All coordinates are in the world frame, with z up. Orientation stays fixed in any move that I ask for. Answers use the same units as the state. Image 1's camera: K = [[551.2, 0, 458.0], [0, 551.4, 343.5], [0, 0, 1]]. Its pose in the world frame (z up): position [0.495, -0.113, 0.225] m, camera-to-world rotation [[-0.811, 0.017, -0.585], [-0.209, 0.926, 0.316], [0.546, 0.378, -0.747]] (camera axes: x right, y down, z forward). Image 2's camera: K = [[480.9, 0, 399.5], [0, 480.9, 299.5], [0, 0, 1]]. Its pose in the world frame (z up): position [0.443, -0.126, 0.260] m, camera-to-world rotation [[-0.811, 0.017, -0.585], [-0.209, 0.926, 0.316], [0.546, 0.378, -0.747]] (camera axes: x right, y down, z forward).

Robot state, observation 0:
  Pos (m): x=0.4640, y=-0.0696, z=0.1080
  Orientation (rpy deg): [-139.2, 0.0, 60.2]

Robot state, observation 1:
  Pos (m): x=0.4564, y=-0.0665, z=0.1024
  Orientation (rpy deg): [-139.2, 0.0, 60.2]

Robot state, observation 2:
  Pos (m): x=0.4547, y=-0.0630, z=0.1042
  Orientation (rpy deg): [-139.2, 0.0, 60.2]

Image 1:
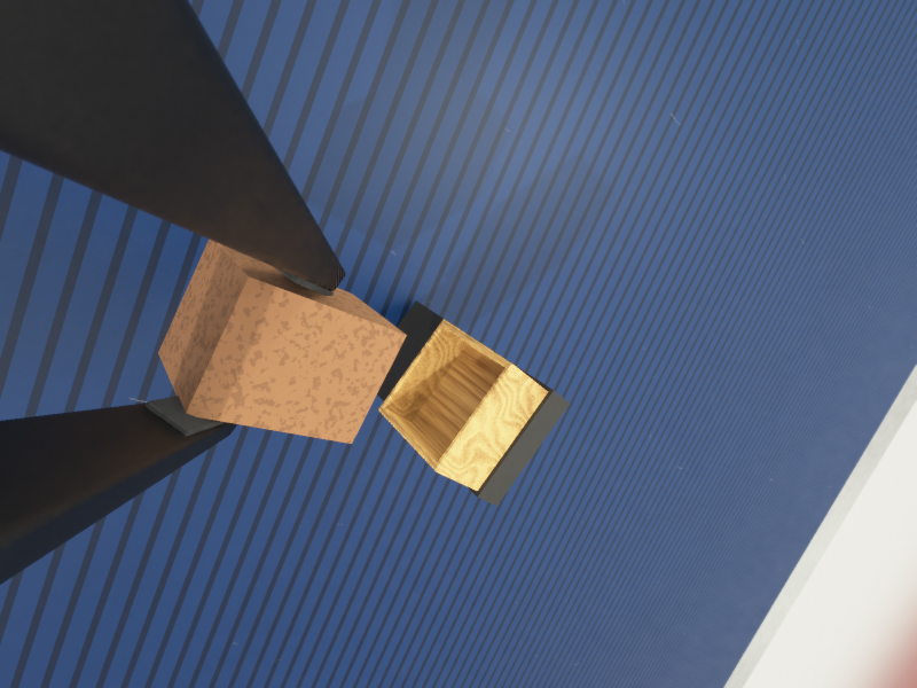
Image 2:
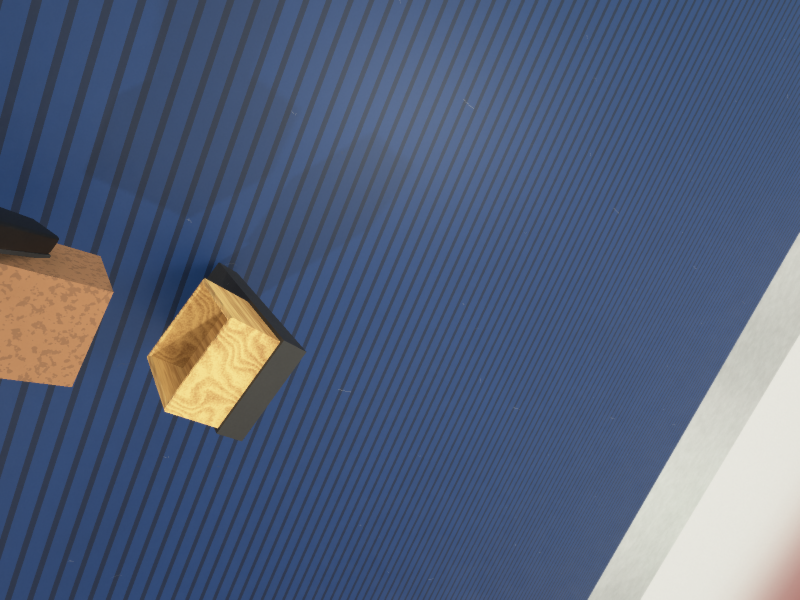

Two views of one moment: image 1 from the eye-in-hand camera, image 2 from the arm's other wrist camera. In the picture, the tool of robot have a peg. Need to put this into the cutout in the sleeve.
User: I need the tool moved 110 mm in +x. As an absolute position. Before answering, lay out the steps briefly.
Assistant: Now at x=0.4547, y=-0.0630, z=0.1042
Move by x=0.1100, y=0.0000, z=0.0000
x: 0.4547 + 0.1100 = 0.5647
y: -0.0630 + 0.0000 = -0.0630
z: 0.1042 + 0.0000 = 0.1042
So: x=0.5647, y=-0.0630, z=0.1042
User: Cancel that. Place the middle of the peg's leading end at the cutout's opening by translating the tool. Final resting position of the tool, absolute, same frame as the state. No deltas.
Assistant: x=0.4279, y=-0.0556, z=0.1072
